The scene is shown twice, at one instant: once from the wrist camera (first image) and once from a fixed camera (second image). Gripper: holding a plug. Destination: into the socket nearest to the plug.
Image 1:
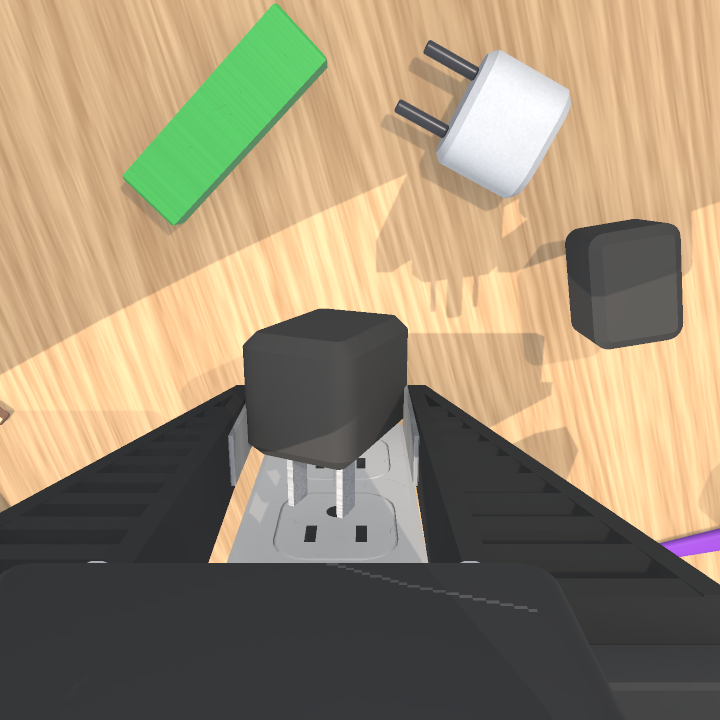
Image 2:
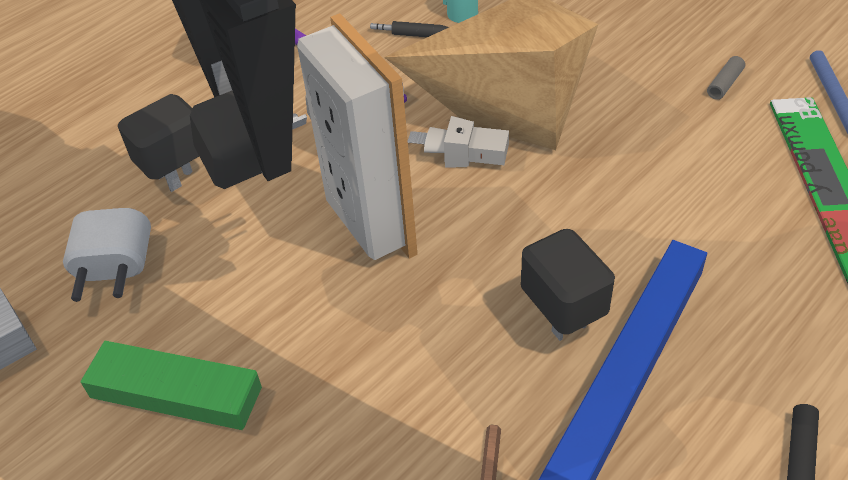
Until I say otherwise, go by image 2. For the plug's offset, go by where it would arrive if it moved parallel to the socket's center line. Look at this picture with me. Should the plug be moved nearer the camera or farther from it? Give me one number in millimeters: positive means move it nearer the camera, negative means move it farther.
-6 mm
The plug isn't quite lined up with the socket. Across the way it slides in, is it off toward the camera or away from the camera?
toward
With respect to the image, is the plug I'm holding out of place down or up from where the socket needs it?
up
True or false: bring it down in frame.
True
